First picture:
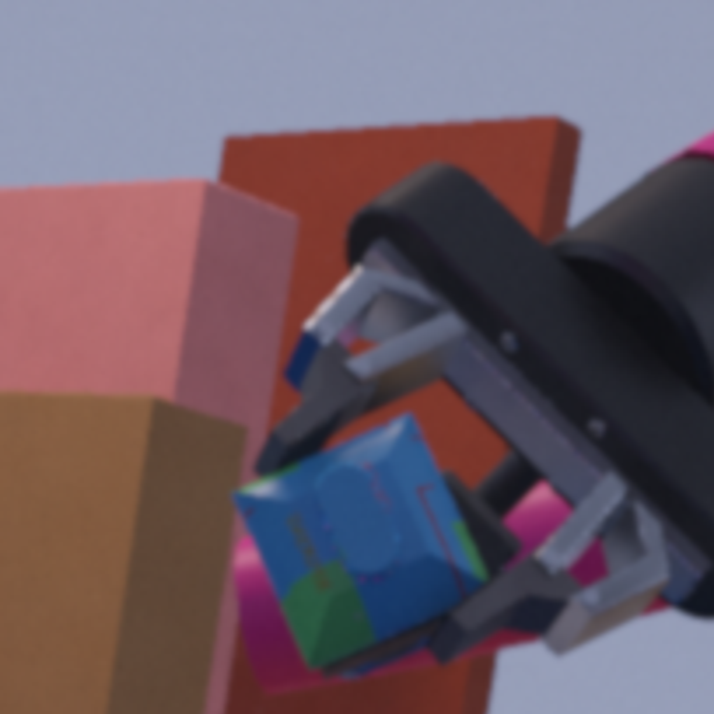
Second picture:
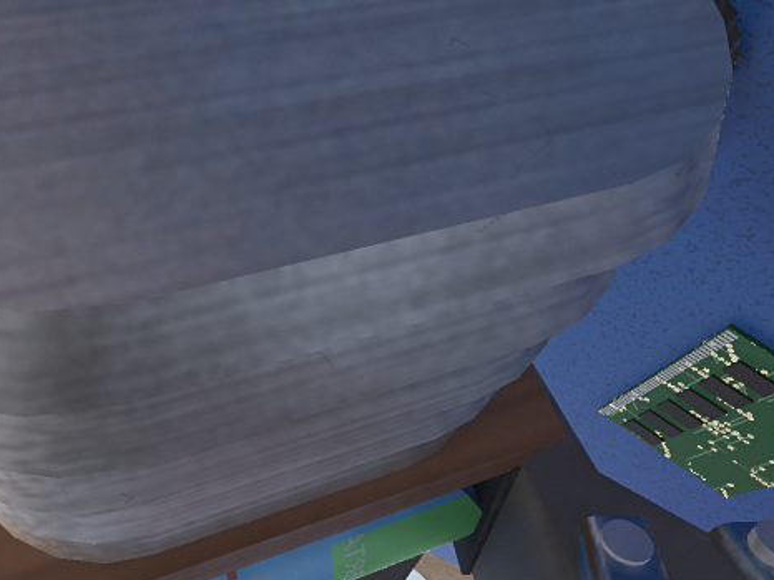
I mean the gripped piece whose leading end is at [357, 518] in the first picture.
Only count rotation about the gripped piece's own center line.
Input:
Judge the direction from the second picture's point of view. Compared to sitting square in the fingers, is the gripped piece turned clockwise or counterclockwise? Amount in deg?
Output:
Counterclockwise, 19°
